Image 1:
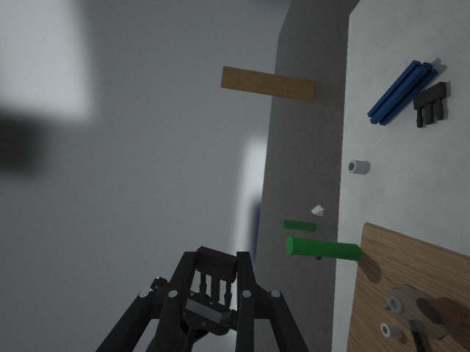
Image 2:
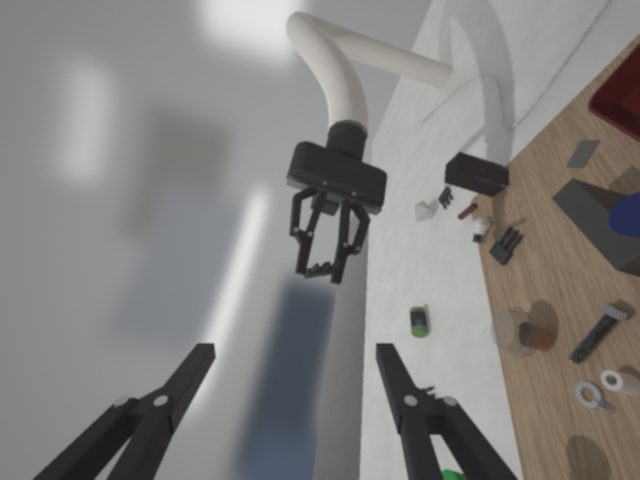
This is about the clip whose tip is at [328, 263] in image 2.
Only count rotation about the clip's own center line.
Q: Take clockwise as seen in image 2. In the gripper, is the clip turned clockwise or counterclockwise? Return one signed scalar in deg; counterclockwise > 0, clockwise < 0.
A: 23
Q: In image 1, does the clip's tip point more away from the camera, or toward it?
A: Away
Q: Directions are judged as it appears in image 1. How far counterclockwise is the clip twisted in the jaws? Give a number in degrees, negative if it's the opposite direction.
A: -23
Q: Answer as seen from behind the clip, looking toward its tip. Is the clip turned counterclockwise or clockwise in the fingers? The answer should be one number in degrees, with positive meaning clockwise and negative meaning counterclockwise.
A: 23
